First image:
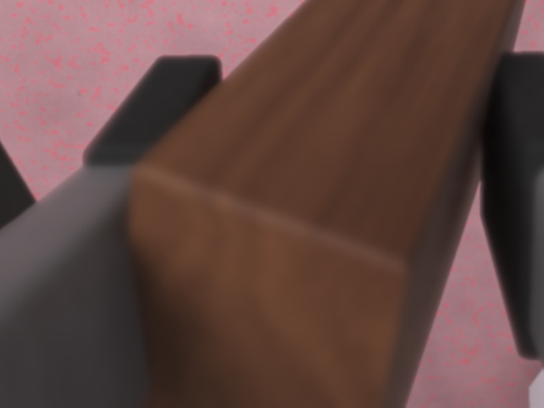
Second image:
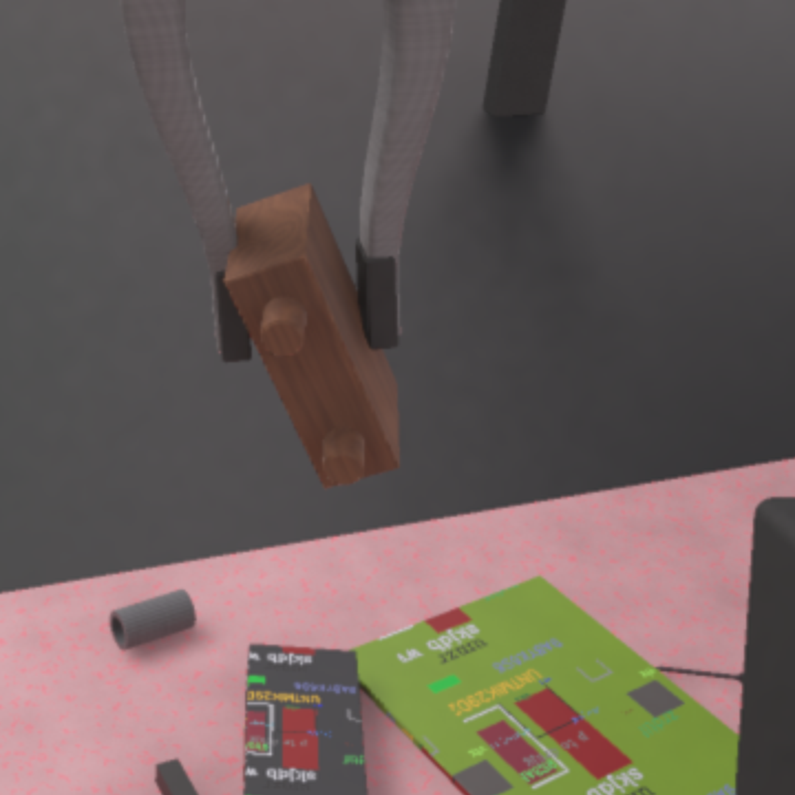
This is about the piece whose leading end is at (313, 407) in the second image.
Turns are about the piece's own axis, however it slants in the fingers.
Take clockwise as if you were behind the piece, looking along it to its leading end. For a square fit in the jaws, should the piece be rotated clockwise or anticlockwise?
Anticlockwise
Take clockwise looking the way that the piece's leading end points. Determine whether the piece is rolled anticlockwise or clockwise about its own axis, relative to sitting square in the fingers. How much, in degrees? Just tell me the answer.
Clockwise, 19°
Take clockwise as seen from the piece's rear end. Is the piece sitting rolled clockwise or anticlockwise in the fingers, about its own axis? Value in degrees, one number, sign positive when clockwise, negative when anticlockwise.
19
